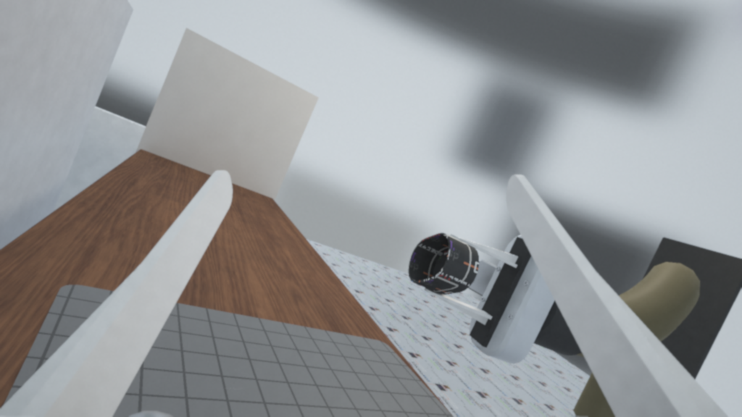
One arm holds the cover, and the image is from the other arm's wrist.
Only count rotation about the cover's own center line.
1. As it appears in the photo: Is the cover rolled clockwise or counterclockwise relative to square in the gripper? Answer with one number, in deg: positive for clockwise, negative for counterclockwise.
-29
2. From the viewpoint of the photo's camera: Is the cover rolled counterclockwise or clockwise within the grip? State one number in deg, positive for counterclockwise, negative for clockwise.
29
